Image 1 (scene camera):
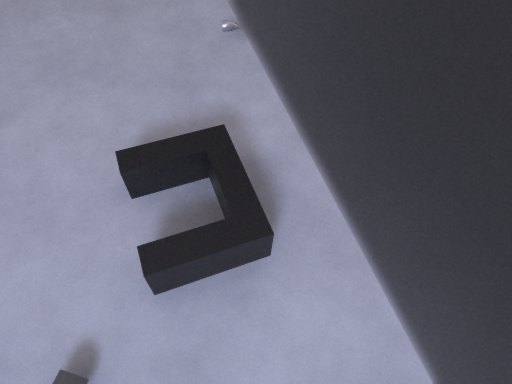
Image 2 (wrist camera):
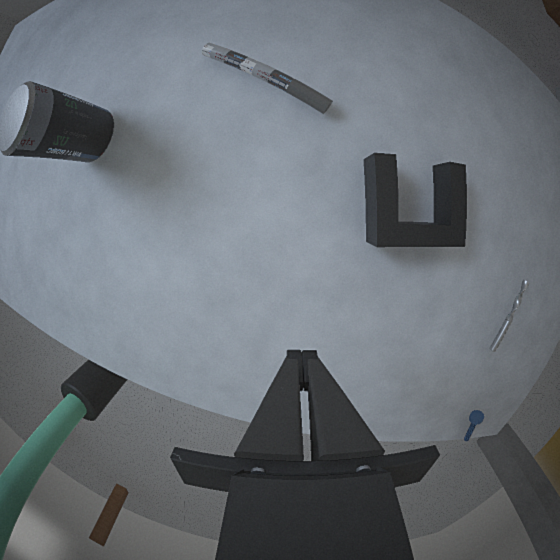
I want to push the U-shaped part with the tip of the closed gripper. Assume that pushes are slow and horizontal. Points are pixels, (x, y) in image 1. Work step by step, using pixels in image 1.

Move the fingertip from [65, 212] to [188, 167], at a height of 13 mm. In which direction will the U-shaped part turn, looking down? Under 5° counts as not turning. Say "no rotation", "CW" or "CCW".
Center of mass: [203, 199]
Looking along the push, its line passes 33 mm left of the center of mass.
Pushing on the left turns it clockwise.
Answer: CW
